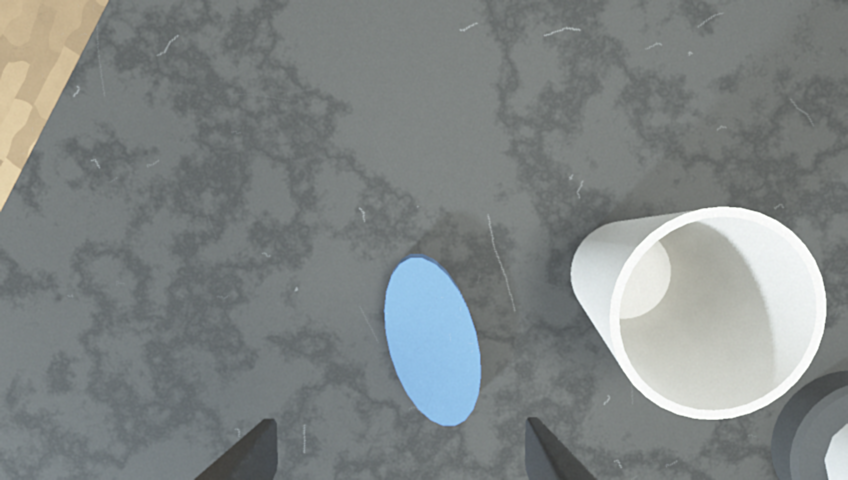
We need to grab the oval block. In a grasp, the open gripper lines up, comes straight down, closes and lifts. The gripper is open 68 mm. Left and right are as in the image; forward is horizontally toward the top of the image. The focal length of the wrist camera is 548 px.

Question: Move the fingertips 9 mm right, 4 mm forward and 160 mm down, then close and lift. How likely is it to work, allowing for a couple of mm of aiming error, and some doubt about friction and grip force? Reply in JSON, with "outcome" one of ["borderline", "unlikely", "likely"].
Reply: {"outcome": "likely"}

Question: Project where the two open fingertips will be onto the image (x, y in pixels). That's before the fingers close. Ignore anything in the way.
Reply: [366, 301] and [486, 300]

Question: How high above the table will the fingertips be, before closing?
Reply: 10 mm

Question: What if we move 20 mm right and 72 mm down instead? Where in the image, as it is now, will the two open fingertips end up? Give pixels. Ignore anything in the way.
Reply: [374, 358] and [541, 358]

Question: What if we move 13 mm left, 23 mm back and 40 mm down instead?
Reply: [271, 452] and [464, 451]

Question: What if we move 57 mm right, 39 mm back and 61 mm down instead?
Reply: [466, 464] and [639, 463]

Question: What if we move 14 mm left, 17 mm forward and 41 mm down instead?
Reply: [266, 338] and [463, 337]

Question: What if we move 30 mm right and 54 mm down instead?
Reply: [397, 373] and [579, 373]
